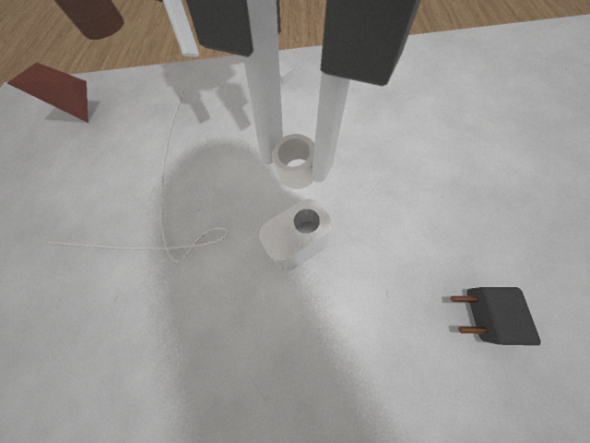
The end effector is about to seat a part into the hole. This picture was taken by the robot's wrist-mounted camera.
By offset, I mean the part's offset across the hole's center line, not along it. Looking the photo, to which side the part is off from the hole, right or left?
Left

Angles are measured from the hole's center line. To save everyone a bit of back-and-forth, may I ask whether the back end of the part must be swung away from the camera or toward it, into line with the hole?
Away

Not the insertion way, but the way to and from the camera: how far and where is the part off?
1 mm too far from the camera

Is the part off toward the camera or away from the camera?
away from the camera
